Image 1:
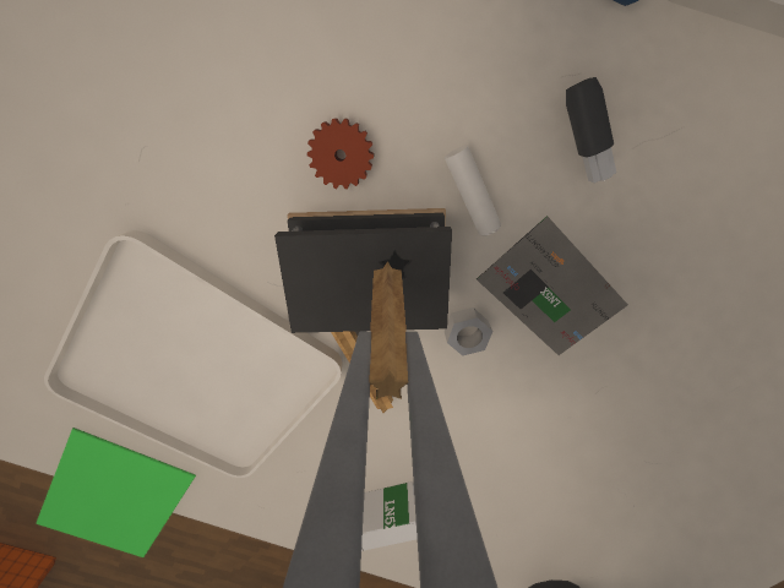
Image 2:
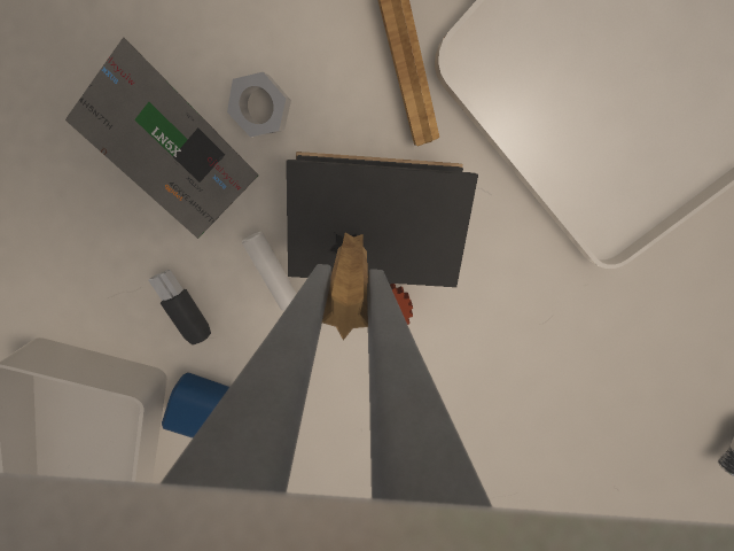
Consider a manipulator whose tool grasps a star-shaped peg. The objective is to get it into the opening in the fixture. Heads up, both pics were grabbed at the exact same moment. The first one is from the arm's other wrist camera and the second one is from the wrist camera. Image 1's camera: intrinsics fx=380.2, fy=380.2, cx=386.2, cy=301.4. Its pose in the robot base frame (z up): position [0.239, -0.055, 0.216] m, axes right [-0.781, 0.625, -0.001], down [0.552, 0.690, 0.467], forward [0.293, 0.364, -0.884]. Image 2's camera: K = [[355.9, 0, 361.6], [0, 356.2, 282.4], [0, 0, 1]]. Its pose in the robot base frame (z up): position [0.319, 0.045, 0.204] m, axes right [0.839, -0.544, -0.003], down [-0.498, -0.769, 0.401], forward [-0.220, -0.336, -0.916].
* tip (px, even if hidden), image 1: [387, 273]
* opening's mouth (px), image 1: [395, 266]
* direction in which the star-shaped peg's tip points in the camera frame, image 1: [0.00, -0.52, 0.85]
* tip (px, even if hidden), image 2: [352, 245]
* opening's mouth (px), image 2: [344, 247]
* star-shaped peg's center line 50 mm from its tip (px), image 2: [349, 280]
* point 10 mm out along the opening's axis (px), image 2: [343, 254]
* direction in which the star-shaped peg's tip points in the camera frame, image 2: [0.00, -0.34, 0.94]
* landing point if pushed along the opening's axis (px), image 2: [353, 242]
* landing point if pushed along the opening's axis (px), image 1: [387, 271]

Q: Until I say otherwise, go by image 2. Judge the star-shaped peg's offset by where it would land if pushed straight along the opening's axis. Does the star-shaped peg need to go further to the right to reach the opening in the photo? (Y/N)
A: N

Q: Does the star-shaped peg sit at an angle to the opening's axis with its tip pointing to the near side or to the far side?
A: far side

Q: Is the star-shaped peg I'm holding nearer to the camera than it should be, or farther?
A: It's nearer than it should be.

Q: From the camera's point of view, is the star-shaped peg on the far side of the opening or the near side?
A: The near side
